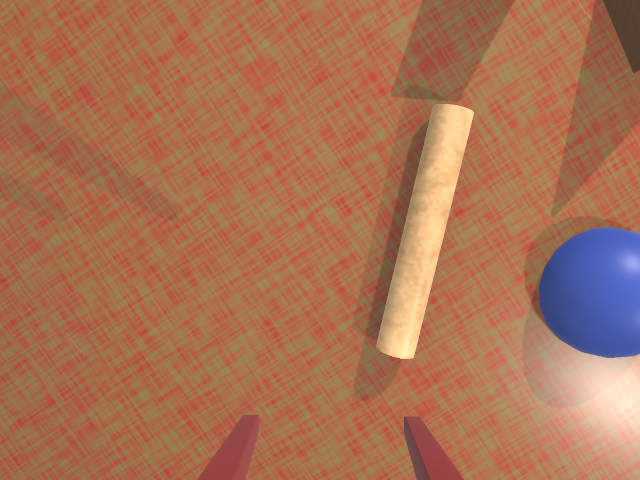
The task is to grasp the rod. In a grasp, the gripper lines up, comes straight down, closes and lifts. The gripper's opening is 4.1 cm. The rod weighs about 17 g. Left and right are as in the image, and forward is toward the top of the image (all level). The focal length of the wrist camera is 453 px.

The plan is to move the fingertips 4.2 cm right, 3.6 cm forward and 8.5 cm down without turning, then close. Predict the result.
It's held firmly, and lifts cleanly.
